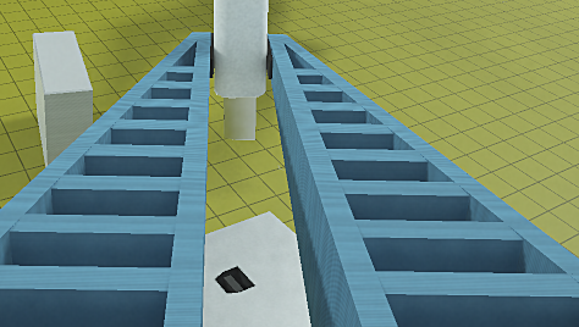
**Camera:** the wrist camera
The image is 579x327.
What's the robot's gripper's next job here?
Tilt the gripped USB-B connector's tail end 2° away from the camera, pivoting on its leading end. Roll it 31° counterclockwise, as seen from its tail end. Then push it straight in.
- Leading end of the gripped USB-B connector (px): (239, 132)
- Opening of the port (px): (233, 281)
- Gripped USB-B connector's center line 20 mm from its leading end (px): (239, 55)
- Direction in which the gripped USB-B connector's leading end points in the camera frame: [0.00, 0.92, 0.40]
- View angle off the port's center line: 49°
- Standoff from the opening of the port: 44.6 mm
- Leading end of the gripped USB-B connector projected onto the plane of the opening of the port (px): (233, 281)
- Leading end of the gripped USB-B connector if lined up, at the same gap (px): (239, 132)
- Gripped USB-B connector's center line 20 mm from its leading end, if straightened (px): (242, 54)
